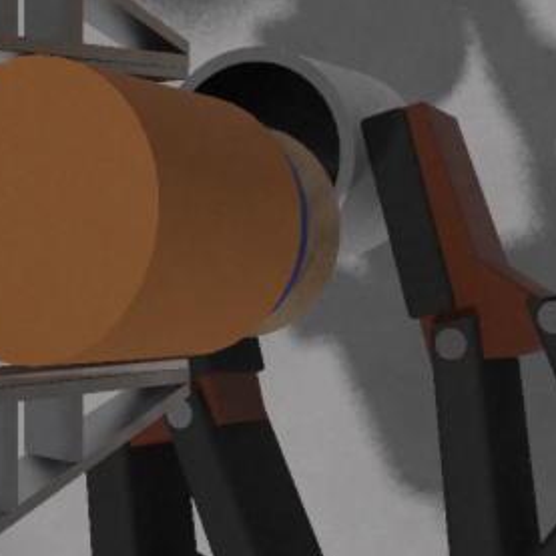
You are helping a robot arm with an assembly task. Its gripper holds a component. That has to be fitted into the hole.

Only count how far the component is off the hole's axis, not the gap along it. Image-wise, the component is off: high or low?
Low
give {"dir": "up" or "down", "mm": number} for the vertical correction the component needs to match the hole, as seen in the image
{"dir": "up", "mm": 10.7}
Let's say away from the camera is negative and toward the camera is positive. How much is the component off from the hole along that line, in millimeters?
+13.2 mm
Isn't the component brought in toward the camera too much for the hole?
Yes
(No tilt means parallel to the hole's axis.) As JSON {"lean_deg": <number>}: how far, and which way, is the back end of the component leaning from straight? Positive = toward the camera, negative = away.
{"lean_deg": -5}
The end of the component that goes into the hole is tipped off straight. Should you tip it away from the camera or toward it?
away
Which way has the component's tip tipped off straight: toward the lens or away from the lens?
Toward the lens, by 5°.
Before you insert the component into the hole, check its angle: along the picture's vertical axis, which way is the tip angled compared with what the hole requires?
Down
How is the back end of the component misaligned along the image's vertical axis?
Tilted up
